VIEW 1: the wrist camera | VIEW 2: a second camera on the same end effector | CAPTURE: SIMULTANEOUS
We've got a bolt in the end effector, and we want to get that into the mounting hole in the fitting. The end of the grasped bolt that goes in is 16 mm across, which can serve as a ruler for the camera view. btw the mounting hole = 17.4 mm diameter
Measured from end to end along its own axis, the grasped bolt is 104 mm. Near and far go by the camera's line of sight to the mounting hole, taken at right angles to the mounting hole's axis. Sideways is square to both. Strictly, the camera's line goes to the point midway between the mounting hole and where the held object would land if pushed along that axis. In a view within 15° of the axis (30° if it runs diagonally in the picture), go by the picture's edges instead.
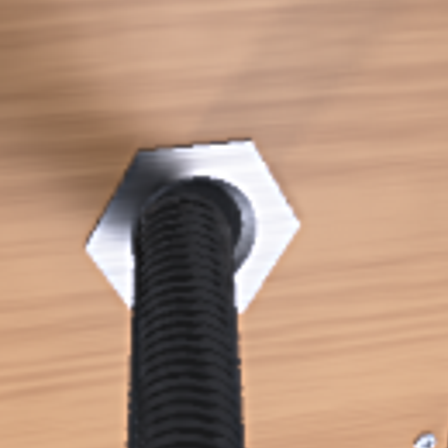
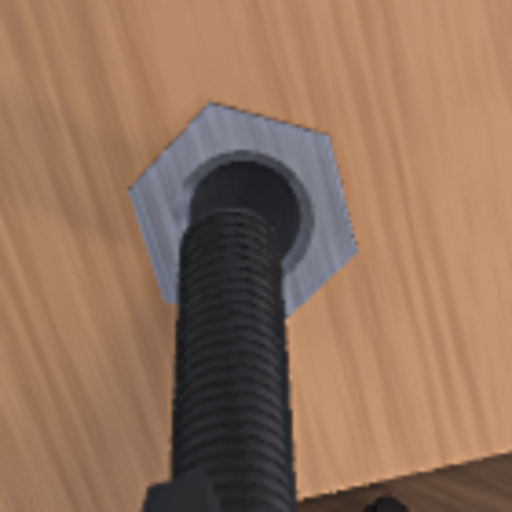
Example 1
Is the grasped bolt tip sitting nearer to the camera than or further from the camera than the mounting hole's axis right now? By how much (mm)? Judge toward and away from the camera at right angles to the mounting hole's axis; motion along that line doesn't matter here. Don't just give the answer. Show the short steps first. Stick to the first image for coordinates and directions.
The first image: tip at (183, 234), mounting hole at (194, 236)
The second image: tip at (230, 250), mounting hole at (243, 221)
Let g be the gap along the axis, d the offset away from the first image's camera, and s the offset to the right in the first image
s ≈ -1.5 mm
In the first image it looks -1.0 mm out along the axis: 0.54 g + 0.84 d = -1.0
In the second image it looks 4.5 mm out along the axis: 0.31 g - 0.7 d - 0.65 s = 4.5
Solving: g = 3.5 mm, d = -3.5 mm
So: 3.5 mm nearer
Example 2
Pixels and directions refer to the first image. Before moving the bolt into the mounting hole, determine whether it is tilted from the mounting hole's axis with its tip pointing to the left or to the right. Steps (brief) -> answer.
Tip at (183, 234)
50 mm back along its center line: (185, 429)
If it were straight, that would be at (266, 423)
The difference has a component of 75.7 px to the left
At about 7.42 px/mm, that's 75.7 / 7.42 = 10.2 mm
Its tail end leans asin(10.2 / 50) = 12° that way, so its tip points to the right
So: Right
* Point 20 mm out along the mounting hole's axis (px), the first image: (223, 302)
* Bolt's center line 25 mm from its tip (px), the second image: (231, 344)
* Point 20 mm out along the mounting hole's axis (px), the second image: (236, 266)
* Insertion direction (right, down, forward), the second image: [0.05, -0.55, 0.84]
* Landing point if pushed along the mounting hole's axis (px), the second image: (231, 242)
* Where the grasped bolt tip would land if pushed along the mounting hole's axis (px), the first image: (178, 223)
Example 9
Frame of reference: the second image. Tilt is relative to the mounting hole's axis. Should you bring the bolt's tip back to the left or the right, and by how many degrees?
The right, 6°
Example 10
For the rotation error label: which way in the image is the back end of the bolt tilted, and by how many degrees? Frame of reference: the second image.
Right, 6°
